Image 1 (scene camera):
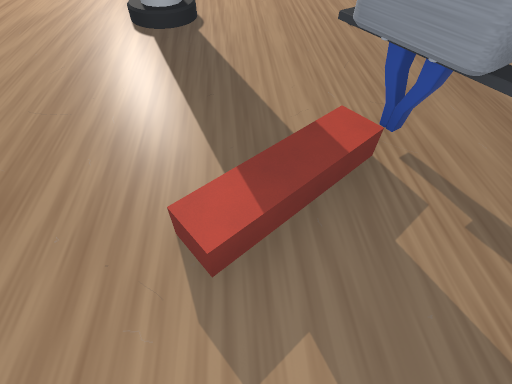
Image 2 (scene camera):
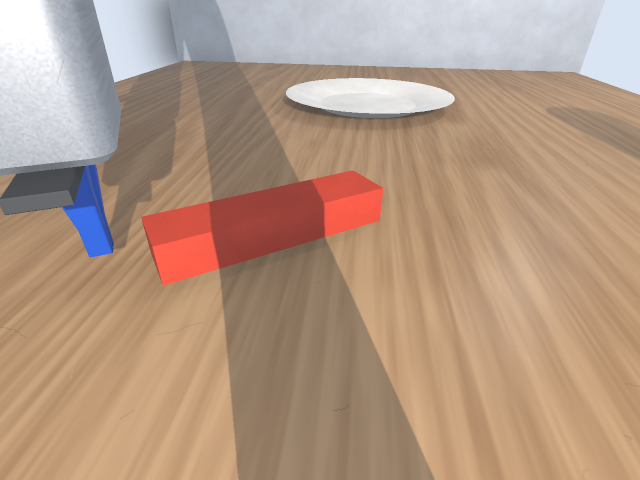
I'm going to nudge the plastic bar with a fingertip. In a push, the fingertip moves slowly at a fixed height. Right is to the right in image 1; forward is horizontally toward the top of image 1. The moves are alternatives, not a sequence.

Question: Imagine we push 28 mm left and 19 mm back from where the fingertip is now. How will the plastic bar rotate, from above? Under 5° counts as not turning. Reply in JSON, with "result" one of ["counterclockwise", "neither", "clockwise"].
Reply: {"result": "neither"}

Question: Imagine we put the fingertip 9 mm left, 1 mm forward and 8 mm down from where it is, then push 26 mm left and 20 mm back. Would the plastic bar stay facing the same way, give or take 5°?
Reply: Yes

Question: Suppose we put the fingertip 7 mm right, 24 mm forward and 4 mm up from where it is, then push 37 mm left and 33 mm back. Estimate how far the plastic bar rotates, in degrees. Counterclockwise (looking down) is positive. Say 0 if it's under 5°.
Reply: 0

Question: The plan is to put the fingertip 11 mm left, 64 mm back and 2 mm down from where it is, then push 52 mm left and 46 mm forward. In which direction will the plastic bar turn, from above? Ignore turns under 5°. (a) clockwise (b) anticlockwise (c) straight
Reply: b

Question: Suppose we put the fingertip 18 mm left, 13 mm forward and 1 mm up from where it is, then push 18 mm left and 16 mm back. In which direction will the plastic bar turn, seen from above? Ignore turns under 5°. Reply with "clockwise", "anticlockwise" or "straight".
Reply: straight

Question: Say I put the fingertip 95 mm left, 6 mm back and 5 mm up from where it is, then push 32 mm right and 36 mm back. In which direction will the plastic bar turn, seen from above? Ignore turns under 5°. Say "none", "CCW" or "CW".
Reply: CW

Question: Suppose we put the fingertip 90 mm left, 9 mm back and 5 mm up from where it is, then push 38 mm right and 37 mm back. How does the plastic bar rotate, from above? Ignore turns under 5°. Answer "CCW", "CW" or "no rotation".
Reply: CW

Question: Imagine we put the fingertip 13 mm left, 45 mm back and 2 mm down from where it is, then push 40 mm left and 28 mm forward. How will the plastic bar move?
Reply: It slides, and turns counterclockwise by about 25° (seen from above).

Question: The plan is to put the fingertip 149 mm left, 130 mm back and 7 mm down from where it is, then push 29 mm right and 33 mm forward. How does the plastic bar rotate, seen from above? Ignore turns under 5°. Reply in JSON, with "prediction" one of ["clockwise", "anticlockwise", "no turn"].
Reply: {"prediction": "no turn"}
